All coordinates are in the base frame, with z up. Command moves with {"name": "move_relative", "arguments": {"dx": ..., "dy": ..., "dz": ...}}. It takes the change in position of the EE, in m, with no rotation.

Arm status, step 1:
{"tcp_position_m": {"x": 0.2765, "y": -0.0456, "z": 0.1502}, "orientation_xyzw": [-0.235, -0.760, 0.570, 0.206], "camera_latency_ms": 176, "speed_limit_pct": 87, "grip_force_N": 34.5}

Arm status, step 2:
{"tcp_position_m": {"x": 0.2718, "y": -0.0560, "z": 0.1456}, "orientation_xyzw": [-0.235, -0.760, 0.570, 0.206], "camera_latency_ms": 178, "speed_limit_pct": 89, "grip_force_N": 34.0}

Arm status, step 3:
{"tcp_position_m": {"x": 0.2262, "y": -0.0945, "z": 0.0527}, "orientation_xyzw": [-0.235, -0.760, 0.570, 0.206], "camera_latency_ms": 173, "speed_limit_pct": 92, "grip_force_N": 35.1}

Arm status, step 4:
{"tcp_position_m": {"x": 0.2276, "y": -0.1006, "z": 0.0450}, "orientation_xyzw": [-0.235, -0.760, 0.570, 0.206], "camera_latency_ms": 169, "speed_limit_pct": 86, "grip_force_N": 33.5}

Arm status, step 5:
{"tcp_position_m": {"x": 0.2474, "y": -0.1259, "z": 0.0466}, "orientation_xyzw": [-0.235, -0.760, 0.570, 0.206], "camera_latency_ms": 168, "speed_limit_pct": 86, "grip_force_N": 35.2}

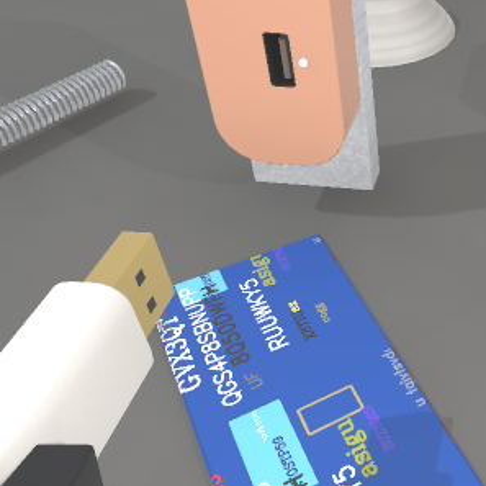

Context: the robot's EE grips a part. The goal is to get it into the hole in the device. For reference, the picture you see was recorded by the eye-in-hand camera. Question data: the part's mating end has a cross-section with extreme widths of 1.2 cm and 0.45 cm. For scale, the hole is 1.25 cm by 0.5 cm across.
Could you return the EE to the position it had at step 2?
{"name": "move_relative", "arguments": {"dx": 0.0244, "dy": 0.0699, "dz": 0.0990}}
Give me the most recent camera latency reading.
168 ms
